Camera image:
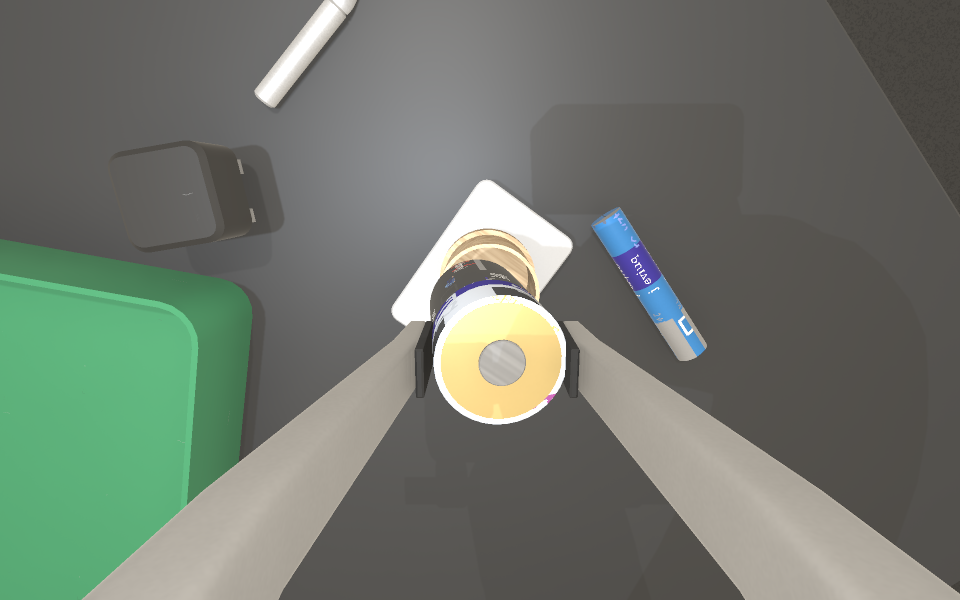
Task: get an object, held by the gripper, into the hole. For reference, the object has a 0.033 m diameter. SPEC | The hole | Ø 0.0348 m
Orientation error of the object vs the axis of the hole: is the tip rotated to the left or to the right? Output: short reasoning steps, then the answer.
Tip at (476, 305)
50 mm back along its center line: (495, 348)
If it were straight, that would be at (475, 348)
The difference has a component of 20.4 px to the right
At about 3.82 px/mm, that's 20.4 / 3.82 = 5.3 mm
Its rear end leans asin(5.3 / 50) = 6° that way, so its tip points to the left
So: Left
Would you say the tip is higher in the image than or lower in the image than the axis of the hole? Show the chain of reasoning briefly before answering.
Tip at (476, 305), hole at (489, 294)
Gap along the axis ≈ 10.1 mm
Pushed straight in, it lands at (476, 299)
Its miss has a component of 5.5 px toward the bottom of the picture
Scale that way ≈ 2.64 px/mm
Offset = 5.5 / 2.64 = 2.1 mm
So: Lower
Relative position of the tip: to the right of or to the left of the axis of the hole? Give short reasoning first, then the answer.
Tip at (476, 305), hole at (489, 294)
Gap along the axis ≈ 10.1 mm
Pushed straight in, it lands at (476, 299)
Its miss has a component of 12.2 px to the left
Scale that way ≈ 2.7 px/mm
Offset = 12.2 / 2.7 = 4.5 mm
So: Left
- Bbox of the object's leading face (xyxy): [429, 259, 522, 350]
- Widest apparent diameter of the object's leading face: 93 px
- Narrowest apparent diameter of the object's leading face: 90 px
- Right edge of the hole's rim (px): (535, 294)
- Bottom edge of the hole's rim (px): (488, 339)
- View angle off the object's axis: 14°
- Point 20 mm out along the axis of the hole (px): (489, 306)
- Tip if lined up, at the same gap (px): (489, 299)
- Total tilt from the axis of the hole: 6°
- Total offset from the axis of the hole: 5.0 mm
